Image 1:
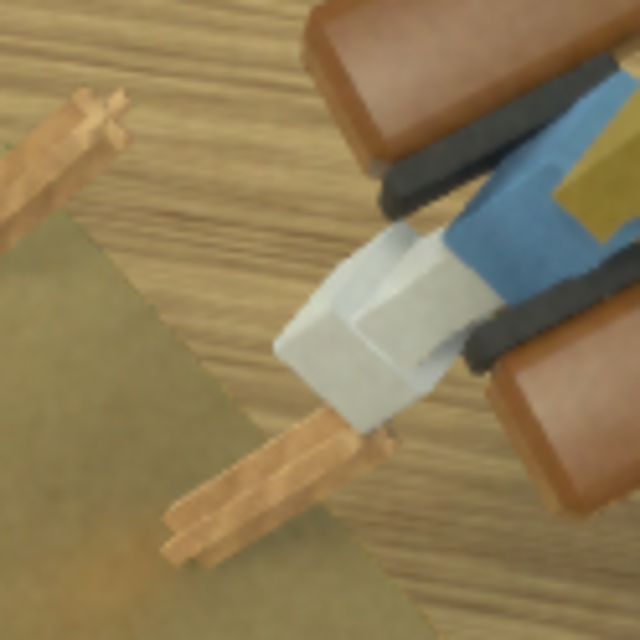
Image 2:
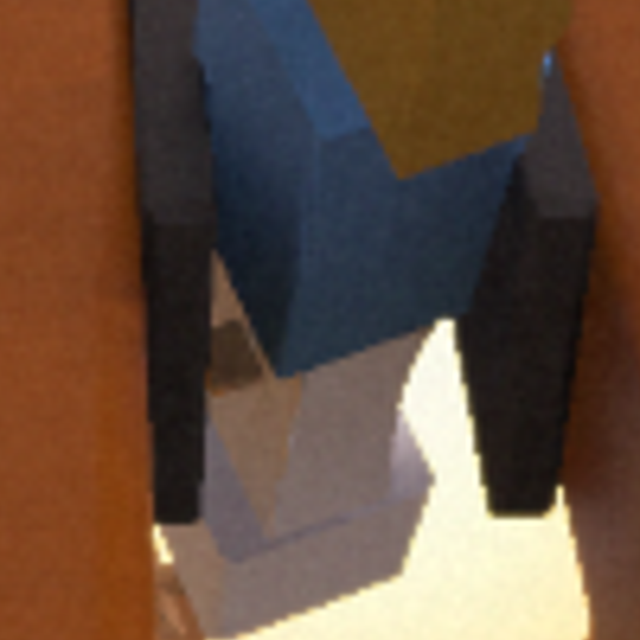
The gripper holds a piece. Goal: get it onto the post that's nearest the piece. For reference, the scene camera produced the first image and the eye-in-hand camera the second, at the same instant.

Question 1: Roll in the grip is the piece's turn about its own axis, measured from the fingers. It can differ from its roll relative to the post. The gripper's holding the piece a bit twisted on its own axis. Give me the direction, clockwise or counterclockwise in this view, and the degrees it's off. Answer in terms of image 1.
Counterclockwise, 21°
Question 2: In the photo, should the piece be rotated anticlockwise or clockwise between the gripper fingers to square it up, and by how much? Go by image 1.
It should be rotated 21° clockwise between the fingers.
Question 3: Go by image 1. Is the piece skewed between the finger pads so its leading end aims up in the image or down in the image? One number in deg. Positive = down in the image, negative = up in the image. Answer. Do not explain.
0
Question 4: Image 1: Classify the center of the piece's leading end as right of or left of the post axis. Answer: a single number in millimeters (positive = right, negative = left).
-3.7
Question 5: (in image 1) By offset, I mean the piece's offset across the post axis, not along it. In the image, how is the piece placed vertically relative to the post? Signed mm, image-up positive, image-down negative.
+3.9 mm
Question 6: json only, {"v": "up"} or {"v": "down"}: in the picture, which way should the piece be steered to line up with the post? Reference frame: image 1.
{"v": "down"}
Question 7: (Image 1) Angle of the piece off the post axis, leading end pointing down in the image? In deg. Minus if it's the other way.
1
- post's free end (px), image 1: (376, 419)
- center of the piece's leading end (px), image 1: (352, 349)
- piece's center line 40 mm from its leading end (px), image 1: (591, 180)
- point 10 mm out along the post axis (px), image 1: (431, 384)
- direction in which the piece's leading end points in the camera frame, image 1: [-0.36, 0.35, 0.87]
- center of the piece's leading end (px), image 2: (268, 521)
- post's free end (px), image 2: (150, 580)
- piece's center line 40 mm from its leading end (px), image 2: (359, 75)
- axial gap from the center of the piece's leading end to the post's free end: 4.1 mm
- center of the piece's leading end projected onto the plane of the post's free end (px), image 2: (263, 554)
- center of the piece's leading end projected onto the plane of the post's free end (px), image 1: (330, 363)
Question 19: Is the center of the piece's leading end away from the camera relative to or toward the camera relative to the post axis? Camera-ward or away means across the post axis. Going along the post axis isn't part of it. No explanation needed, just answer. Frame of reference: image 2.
away
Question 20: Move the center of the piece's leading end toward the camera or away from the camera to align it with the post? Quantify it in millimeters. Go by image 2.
toward, 1.9 mm
